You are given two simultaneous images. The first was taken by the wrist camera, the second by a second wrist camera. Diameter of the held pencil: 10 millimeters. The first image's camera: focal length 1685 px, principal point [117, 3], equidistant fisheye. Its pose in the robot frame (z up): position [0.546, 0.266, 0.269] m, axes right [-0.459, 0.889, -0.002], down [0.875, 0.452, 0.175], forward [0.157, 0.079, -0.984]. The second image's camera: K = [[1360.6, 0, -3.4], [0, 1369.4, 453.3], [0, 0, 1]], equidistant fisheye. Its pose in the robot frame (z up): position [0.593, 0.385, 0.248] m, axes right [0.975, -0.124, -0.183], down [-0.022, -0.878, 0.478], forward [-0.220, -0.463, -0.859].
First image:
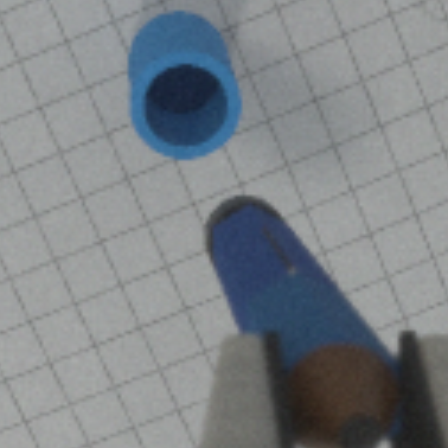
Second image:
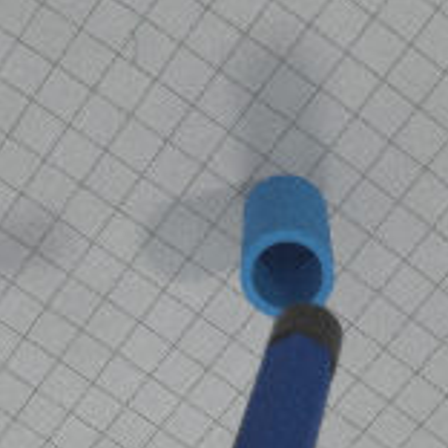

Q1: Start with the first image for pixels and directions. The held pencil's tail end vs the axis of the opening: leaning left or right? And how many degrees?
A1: 0°
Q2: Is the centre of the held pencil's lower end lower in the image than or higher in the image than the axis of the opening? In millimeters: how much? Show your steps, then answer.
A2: Leading end at [244, 234], opening at [185, 105]
Gap along the axis ≈ 41.7 mm
Pushed straight in, it lands at [223, 146]
Its miss has a component of 40.9 px toward the bottom of the picture
Scale that way ≈ 6.67 px/mm
Offset = 40.9 / 6.67 = 6.1 mm
Final answer: Lower, 6.1 mm
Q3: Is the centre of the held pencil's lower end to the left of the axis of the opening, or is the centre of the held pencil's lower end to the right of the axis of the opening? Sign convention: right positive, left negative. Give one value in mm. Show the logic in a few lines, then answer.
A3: Leading end at [244, 234], opening at [185, 105]
Gap along the axis ≈ 41.7 mm
Pushed straight in, it lands at [223, 146]
Its miss has a component of 38.8 px right
Scale that way ≈ 6.88 px/mm
Offset = 38.8 / 6.88 = 5.6 mm
Final answer: +5.6
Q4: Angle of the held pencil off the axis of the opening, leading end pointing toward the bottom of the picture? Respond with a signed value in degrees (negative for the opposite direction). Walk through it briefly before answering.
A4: Leading end at [244, 234]
50 mm back along its center line: [287, 309]
If it were straight, that would be at [281, 398]
The difference has a component of 86.2 px toward the top of the picture
At about 9.92 px/mm, that's 86.2 / 9.92 = 8.7 mm
Its tail end leans asin(8.7 / 50) = 10° that way, so its leading end points toward the bottom of the picture
Final answer: +10
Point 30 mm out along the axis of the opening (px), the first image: [194, 161]
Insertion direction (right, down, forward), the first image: [0.00, -0.18, 0.98]
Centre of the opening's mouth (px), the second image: [287, 275]
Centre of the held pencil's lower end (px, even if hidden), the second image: [308, 331]
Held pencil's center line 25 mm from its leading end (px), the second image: [281, 426]
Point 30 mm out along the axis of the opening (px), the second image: [289, 348]
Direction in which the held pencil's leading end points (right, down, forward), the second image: [0.33, -0.54, 0.78]
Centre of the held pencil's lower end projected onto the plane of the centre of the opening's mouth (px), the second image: [302, 231]
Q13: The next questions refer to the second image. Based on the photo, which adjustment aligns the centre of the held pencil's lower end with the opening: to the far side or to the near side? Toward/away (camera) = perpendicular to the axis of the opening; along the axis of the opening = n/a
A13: Far side
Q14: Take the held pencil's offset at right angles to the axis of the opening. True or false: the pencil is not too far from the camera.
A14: True
